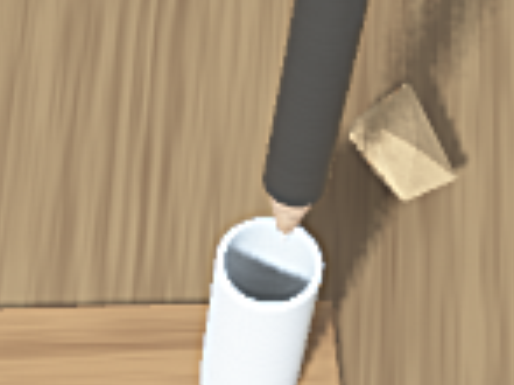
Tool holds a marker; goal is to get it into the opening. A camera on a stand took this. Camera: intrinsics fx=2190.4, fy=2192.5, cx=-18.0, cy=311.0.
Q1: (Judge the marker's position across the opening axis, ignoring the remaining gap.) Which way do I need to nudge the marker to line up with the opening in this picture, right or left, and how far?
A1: Left, 1.8 mm
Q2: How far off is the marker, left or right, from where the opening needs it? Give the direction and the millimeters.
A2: 1.8 mm right
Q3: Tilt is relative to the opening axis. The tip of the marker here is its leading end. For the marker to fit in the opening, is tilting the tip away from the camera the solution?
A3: Yes
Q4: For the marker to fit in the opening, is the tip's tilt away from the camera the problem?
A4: No
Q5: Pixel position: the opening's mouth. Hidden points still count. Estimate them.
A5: (269, 262)
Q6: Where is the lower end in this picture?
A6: (282, 240)
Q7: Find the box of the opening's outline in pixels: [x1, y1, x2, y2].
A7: [223, 222, 315, 303]
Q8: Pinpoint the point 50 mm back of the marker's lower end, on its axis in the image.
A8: (313, 91)
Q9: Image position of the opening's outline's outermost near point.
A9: (261, 302)
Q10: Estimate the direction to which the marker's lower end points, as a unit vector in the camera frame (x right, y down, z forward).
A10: [0.01, 0.50, 0.86]
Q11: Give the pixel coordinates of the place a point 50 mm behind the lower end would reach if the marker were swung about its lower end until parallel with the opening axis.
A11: (309, 102)
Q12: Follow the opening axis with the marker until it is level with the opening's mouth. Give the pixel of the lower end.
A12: (278, 265)
